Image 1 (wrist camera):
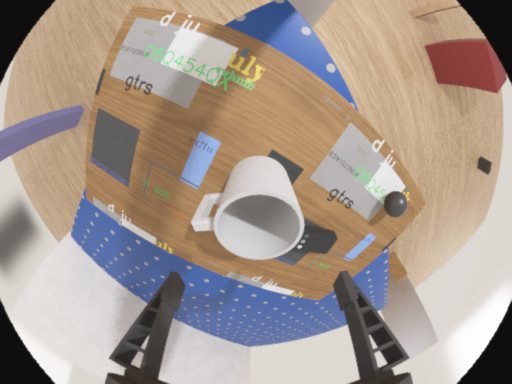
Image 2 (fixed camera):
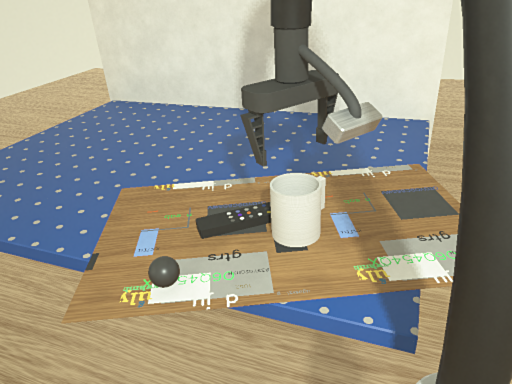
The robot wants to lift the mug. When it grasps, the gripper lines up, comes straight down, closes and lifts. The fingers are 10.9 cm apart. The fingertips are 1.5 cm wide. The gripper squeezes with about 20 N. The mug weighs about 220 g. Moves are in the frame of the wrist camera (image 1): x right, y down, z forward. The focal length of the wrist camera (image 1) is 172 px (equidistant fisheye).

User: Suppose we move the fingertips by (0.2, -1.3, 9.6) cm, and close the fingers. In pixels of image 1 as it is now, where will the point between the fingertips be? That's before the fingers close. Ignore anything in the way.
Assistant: (259, 233)

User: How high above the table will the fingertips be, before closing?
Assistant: 4.8 cm

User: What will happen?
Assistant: It slips out as the fingers close.

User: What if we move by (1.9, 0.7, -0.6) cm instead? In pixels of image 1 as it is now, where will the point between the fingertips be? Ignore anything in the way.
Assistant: (287, 297)

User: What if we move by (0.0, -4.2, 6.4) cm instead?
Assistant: (258, 212)

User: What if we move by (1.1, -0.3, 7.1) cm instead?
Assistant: (268, 248)

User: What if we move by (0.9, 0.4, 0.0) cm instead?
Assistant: (272, 289)

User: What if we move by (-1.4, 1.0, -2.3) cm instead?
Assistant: (236, 317)

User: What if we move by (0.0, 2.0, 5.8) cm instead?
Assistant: (258, 272)

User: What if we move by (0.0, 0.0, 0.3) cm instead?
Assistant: (259, 282)

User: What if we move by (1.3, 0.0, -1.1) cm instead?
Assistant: (280, 293)
